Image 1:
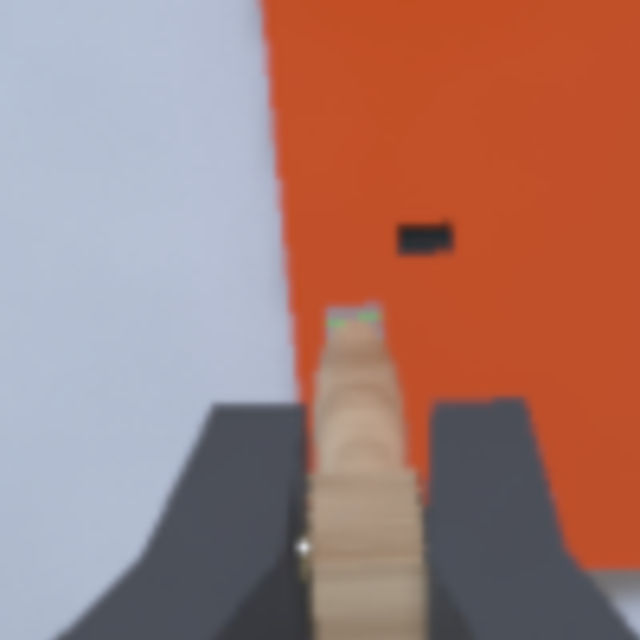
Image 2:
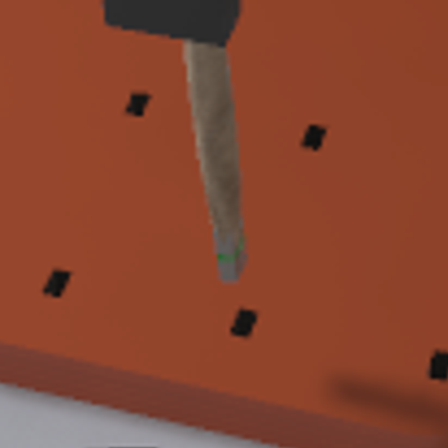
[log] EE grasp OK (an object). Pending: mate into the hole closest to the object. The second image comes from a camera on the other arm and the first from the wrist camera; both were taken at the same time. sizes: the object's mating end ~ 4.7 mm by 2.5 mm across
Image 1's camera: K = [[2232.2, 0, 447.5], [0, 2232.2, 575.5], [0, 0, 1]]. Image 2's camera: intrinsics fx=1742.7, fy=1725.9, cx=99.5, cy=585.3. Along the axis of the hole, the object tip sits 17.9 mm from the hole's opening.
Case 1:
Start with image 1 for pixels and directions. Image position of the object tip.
[353, 319]
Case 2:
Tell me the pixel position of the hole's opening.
[424, 239]
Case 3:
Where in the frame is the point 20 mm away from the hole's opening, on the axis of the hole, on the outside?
[420, 325]
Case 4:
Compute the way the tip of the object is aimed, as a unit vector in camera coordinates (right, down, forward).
[-0.06, -0.38, 0.92]
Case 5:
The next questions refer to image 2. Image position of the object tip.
[233, 271]
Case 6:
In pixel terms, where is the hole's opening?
[244, 323]
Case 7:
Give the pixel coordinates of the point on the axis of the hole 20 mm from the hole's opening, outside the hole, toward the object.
[245, 230]
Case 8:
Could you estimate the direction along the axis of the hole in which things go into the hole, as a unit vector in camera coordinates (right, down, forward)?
[0.06, 0.52, 0.85]
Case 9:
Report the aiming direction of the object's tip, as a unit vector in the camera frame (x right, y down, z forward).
[0.15, 0.60, 0.78]
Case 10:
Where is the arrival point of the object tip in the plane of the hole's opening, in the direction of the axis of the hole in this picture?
[233, 352]
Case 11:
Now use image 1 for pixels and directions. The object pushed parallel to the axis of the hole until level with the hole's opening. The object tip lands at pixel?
[362, 242]
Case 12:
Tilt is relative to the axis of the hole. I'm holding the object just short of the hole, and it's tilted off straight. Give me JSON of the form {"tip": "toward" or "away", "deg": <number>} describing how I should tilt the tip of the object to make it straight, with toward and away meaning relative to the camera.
{"tip": "toward", "deg": 8}
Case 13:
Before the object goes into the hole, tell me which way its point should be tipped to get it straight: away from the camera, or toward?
Toward
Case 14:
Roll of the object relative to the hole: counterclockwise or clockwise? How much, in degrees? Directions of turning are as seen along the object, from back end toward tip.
Can't tell exactly from this view: probably between 8° clockwise and 24° counterclockwise. A closer look or another angle would help.
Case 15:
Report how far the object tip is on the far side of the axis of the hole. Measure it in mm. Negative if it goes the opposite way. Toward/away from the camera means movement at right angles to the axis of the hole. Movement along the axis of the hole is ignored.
0.9
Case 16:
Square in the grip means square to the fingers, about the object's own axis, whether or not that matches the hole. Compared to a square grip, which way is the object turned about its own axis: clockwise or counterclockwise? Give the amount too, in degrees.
Unclear from this view: probably between 14° clockwise and 18° counterclockwise. A closer look or another angle would help.
